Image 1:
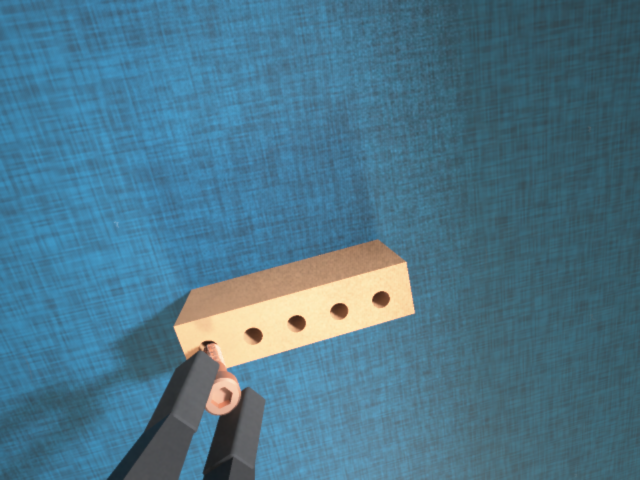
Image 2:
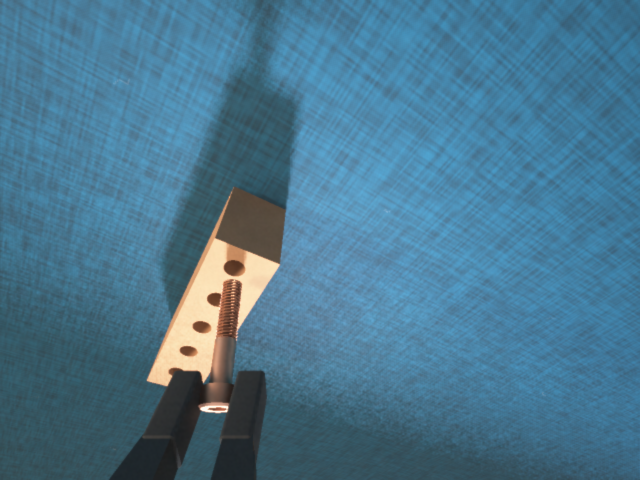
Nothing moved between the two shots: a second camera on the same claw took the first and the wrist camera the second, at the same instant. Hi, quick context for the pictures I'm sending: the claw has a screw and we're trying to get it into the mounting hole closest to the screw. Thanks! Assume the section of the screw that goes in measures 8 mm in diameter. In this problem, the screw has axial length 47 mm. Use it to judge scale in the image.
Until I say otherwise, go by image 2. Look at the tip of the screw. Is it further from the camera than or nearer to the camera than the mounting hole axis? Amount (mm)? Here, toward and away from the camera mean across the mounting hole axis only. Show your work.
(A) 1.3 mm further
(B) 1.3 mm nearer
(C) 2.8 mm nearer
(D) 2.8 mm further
Image 2: tip at (232, 283), mounting hole at (234, 268)
Image 1: tip at (211, 351), mounting hole at (208, 349)
Let g be the gap along the axis, d the offset away from image 2's camera, and s the offset to the right in image 2
s ≈ 0.9 mm
In image 2 it looks 6.1 mm out along the axis: 0.68 g + 0.74 d = 6.1
In image 1 it looks 1.0 mm out along the axis: 0.53 g - 0.55 d - 0.64 s = 1.0
Solving: g = 5.9 mm, d = 2.8 mm
Answer: D
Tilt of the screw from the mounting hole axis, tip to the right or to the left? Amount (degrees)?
left, 7 deg
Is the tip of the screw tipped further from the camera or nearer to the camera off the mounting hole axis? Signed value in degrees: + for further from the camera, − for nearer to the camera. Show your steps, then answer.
If it were straight, the screw would be seen about 45° from end-on
It's seen about 62° from end-on
Its back end leans 62 - 45 = 17° further from the camera, so its tip points nearer to the camera
Answer: -17
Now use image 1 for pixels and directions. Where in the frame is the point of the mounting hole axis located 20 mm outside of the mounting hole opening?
(201, 375)
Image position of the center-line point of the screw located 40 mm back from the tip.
(219, 388)
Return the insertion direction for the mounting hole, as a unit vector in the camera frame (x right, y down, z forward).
[-0.15, -0.26, 0.95]
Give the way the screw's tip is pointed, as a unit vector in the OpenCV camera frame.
[-0.35, -0.03, 0.93]
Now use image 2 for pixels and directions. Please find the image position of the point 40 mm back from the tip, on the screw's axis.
(220, 386)
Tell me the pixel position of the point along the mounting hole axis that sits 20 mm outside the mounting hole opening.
(225, 304)
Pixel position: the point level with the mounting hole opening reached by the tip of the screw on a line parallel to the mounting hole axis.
(235, 273)
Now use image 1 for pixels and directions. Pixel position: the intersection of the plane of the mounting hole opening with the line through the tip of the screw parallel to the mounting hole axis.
(213, 344)
